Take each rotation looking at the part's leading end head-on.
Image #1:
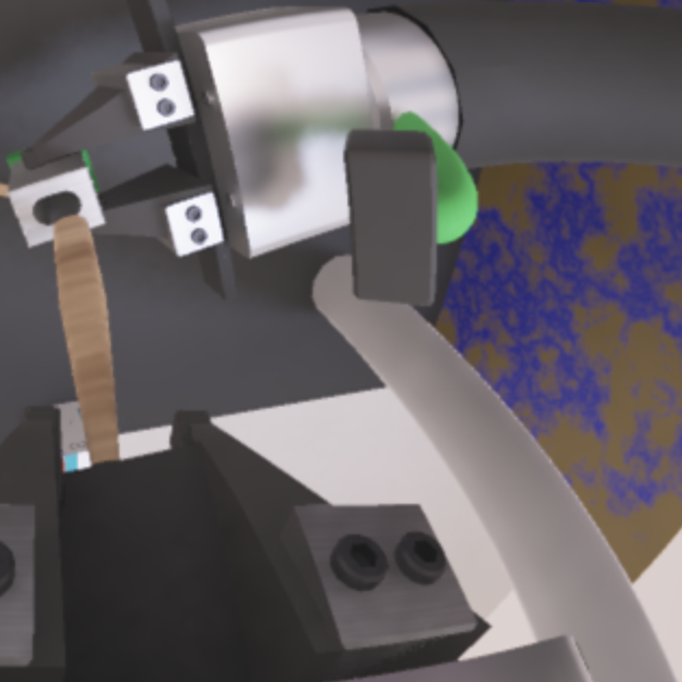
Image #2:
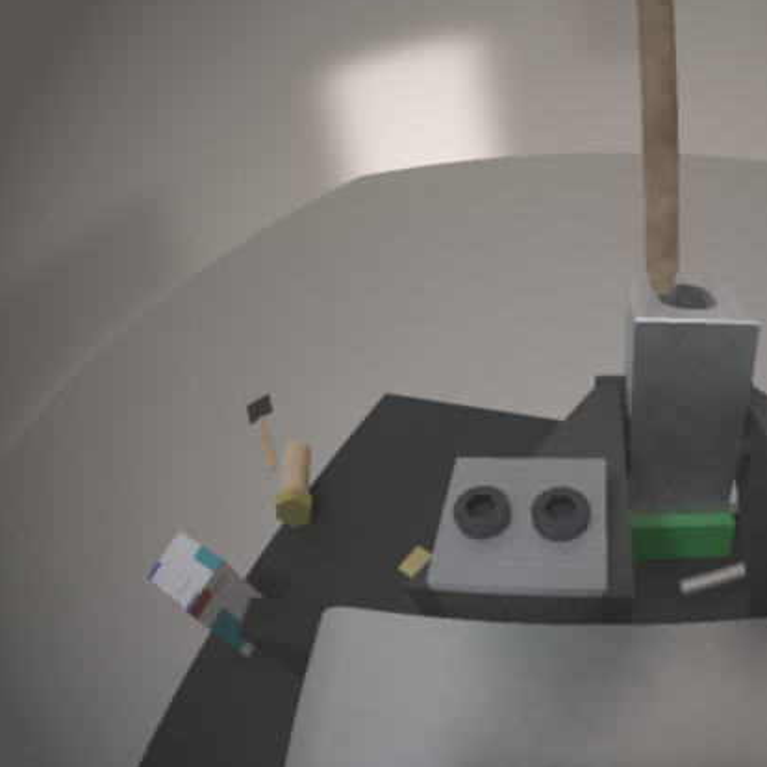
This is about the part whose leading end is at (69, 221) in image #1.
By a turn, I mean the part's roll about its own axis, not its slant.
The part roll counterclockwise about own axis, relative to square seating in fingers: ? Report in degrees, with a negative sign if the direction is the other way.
-18

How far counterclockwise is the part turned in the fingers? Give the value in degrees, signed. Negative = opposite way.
-18
